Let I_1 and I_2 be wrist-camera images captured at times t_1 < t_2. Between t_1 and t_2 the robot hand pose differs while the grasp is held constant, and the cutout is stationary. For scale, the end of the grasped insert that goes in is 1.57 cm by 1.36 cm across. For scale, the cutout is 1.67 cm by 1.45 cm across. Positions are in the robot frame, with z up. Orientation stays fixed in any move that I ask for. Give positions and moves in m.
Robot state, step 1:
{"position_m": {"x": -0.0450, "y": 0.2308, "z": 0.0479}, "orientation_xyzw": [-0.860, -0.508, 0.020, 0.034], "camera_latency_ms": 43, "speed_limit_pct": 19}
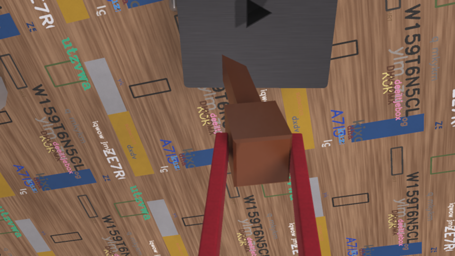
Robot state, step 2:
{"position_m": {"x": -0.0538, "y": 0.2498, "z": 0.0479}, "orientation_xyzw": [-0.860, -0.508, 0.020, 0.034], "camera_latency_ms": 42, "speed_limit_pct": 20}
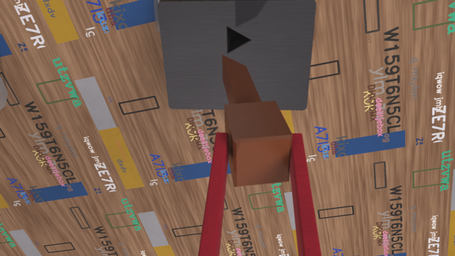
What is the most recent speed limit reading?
20%
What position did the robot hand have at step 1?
{"x": -0.0450, "y": 0.2308, "z": 0.0479}
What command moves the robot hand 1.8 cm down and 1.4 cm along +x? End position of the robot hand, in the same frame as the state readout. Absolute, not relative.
{"x": -0.0398, "y": 0.2498, "z": 0.0299}
